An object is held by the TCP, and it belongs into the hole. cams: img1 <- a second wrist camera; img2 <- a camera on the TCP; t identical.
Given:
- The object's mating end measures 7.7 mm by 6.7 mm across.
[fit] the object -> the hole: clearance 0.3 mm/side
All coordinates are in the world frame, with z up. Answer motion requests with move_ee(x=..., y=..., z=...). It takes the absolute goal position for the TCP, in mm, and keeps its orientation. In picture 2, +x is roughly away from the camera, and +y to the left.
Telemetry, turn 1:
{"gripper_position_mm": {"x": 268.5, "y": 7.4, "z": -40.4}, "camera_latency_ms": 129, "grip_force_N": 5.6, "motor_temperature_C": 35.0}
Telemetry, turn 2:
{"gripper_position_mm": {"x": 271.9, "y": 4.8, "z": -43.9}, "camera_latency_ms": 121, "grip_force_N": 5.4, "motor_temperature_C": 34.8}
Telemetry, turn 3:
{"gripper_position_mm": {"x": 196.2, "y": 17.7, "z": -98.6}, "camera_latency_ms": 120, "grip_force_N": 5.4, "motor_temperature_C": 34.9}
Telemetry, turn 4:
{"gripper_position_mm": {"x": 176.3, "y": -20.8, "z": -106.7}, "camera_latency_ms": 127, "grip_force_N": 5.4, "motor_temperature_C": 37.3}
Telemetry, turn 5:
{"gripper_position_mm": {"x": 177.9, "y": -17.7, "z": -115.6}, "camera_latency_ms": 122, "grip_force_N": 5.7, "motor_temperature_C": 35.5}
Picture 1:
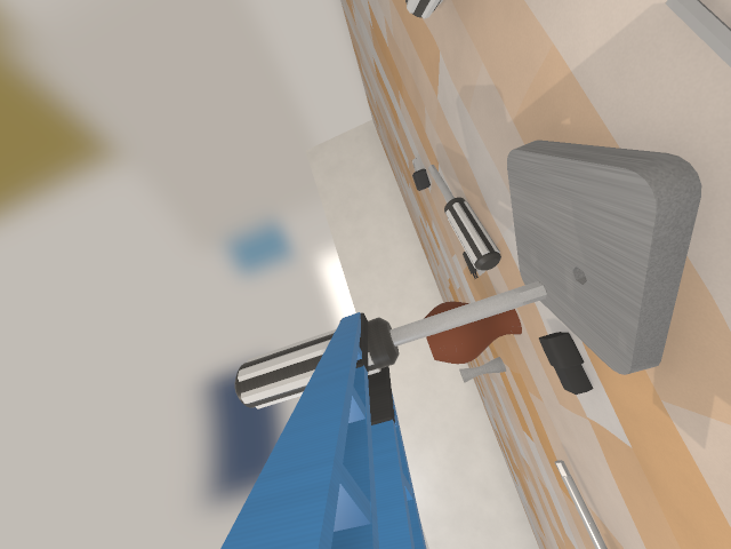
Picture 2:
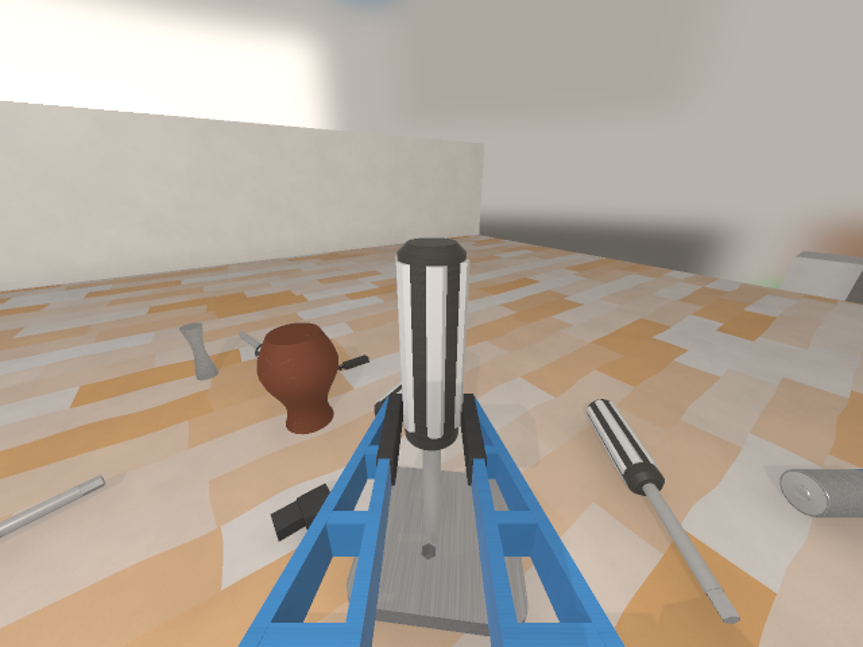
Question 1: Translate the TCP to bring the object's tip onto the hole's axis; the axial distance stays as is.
move_ee(x=180.8, y=-15.9, z=-115.6)

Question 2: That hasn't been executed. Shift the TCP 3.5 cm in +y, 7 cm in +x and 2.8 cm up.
move_ee(x=247.9, y=17.3, z=-87.6)

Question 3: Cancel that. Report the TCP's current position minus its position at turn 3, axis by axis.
{"x": -18.3, "y": -35.4, "z": -17.0}
